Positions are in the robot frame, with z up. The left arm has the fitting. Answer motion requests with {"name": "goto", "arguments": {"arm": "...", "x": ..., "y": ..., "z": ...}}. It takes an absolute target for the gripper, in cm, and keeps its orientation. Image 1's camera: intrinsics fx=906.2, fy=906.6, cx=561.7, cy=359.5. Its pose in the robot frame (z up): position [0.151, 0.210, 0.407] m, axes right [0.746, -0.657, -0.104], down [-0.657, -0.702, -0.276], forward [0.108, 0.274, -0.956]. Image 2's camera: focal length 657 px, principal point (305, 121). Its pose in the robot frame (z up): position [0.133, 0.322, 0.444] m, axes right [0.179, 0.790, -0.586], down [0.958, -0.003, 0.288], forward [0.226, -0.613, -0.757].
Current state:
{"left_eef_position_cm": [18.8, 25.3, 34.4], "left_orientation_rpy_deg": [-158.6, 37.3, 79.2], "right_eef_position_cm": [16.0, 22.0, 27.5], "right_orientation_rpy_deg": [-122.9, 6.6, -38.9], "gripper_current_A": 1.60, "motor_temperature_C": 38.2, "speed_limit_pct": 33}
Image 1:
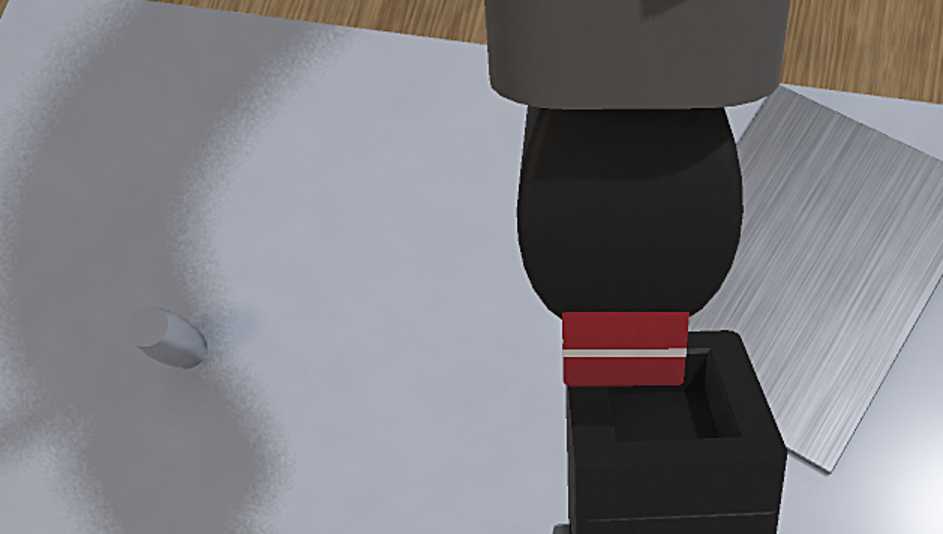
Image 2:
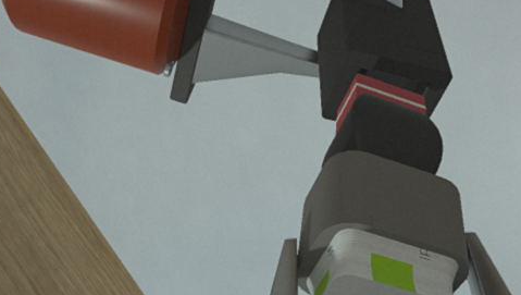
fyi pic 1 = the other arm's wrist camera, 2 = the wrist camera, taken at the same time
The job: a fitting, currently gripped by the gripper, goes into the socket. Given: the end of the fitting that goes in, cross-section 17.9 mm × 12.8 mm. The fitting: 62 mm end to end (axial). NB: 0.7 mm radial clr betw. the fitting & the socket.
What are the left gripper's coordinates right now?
[18.8, 25.3, 34.4]
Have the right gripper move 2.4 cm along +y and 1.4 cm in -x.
{"name": "goto", "arguments": {"arm": "right", "x": 14.6, "y": 24.4, "z": 27.5}}
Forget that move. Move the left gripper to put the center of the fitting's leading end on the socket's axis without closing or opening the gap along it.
{"name": "goto", "arguments": {"arm": "left", "x": 19.5, "y": 25.2, "z": 34.0}}
